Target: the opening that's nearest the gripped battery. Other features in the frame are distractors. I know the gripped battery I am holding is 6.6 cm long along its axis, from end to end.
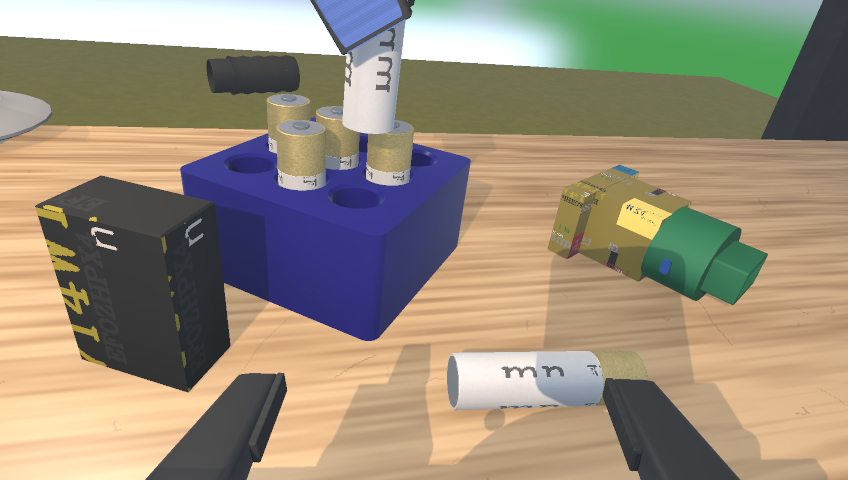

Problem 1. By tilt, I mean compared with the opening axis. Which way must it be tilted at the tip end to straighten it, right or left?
right
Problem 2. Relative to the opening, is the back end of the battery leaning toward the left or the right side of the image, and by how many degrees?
Toward the right side, 1.9 degrees
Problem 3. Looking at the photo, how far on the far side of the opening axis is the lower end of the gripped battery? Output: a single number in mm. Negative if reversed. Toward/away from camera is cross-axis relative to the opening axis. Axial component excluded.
1.1
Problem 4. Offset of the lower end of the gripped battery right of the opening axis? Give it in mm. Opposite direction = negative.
3.0
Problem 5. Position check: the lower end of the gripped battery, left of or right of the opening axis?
right
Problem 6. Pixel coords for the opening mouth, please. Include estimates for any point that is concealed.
(356, 195)
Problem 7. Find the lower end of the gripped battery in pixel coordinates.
(368, 126)
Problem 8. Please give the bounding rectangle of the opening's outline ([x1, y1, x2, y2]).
[331, 184, 381, 207]
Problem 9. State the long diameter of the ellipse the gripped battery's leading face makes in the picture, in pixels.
51
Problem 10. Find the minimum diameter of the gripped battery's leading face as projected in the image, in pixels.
16
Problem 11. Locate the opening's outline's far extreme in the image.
(357, 185)
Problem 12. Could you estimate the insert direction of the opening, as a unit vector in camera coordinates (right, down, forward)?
[-0.10, 0.86, 0.50]
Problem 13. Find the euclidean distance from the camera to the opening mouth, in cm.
20.1 cm
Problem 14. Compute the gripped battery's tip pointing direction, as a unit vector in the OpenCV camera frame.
[-0.14, 0.86, 0.49]
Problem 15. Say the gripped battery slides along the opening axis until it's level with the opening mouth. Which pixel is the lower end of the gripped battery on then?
(364, 194)
